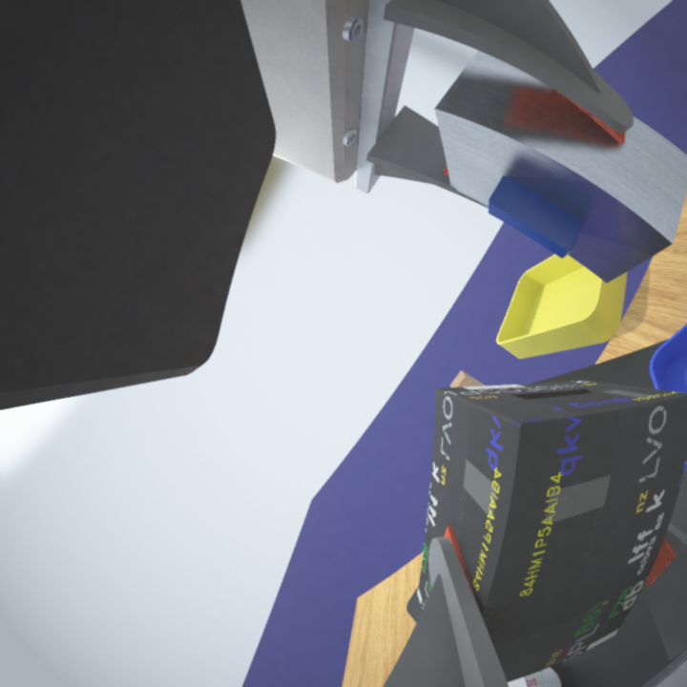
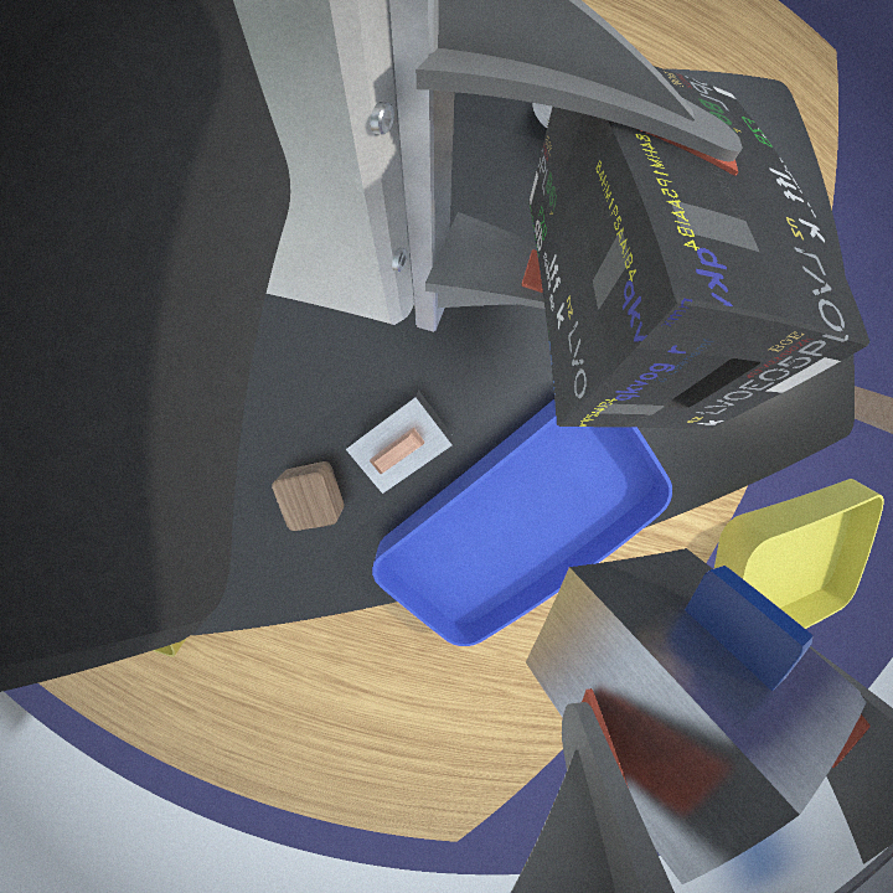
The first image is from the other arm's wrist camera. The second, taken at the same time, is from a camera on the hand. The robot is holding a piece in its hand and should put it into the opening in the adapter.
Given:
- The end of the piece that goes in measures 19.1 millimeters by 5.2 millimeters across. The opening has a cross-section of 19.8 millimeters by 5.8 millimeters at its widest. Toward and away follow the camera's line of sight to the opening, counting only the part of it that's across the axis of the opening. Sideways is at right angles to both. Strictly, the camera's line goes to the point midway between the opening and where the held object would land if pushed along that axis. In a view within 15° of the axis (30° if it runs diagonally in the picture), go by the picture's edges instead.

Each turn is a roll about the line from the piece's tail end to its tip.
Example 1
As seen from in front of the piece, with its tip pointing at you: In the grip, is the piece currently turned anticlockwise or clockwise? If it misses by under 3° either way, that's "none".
anticlockwise
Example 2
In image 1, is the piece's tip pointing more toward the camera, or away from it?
toward
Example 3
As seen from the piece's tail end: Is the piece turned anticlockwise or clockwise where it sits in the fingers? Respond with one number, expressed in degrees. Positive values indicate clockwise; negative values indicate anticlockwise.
+20
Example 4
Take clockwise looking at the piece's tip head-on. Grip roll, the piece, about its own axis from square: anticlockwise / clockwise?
anticlockwise
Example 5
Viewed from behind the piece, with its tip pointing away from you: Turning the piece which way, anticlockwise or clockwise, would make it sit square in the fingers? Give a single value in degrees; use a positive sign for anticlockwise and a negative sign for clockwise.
+20
